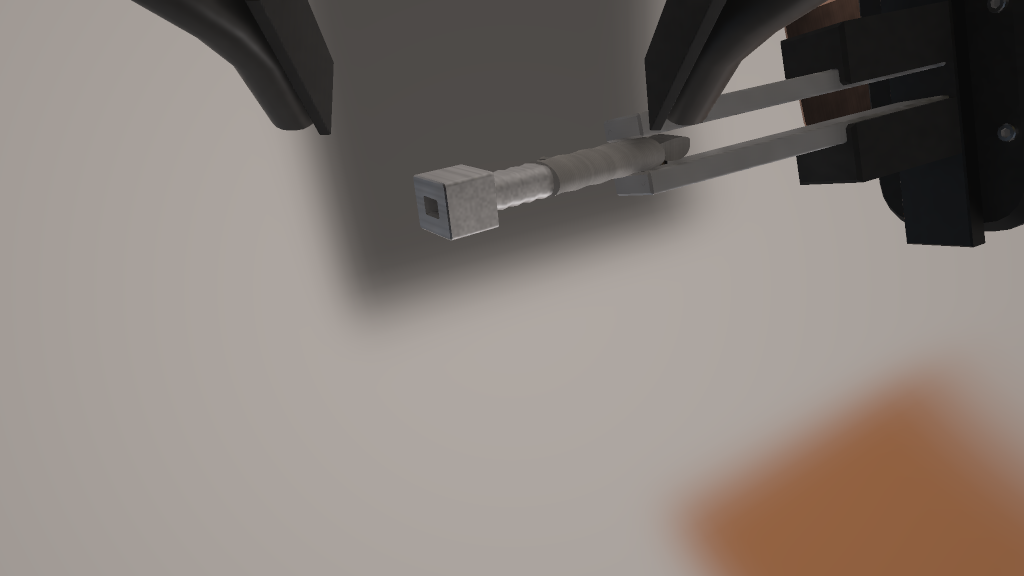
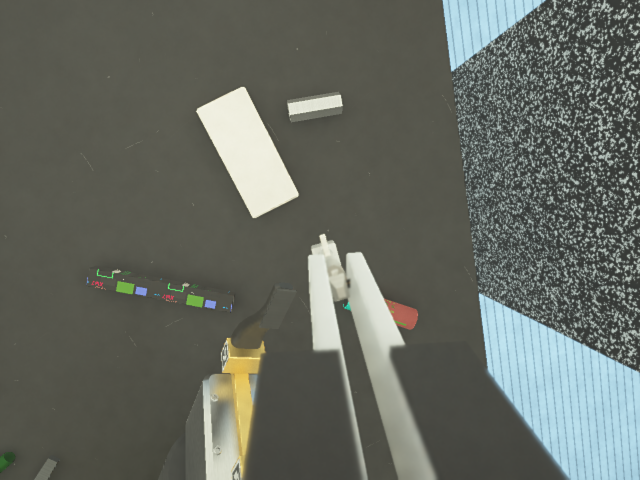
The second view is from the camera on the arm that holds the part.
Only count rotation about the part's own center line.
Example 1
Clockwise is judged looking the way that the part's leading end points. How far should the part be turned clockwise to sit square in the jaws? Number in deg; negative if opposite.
+13
